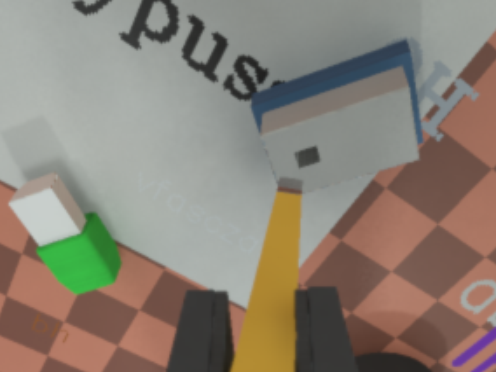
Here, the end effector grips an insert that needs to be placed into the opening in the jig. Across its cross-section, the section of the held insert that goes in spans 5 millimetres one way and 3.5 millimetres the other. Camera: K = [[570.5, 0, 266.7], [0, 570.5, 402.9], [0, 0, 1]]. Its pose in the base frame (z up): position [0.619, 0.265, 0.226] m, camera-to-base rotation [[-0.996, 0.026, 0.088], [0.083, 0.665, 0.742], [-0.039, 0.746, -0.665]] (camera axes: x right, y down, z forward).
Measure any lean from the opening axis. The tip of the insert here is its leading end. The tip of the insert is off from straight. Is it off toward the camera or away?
away
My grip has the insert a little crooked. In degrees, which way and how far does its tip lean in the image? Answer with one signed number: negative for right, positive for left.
-3°
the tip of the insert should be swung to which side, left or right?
left
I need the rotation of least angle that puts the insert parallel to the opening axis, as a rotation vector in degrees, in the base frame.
[-5, -3, 0]
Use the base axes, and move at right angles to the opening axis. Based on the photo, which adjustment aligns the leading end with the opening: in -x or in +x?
-x
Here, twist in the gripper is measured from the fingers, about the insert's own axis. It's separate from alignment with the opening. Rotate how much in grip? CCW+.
+8°
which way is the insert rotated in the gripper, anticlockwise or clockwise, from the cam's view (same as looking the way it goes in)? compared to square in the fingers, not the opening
clockwise
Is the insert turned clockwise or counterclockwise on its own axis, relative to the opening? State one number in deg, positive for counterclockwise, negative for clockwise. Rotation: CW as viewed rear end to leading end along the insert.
-25
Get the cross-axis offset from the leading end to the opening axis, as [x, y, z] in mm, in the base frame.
[-3.6, 1.5, 0.0]
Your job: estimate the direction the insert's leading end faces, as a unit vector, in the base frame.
[-0.04, 0.08, -1.00]
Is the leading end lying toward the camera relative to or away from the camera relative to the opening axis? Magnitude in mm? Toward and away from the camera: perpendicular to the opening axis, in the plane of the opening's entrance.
toward, 1 mm
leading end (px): (290, 182)
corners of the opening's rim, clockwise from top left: (293, 152), (316, 145), (321, 161), (298, 168)
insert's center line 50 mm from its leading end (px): (270, 317)
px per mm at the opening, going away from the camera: 4.3
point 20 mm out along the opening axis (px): (308, 201)
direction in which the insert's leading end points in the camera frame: [0.09, -0.69, 0.72]
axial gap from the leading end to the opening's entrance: 14 mm
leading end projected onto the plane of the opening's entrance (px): (291, 151)
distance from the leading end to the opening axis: 4 mm
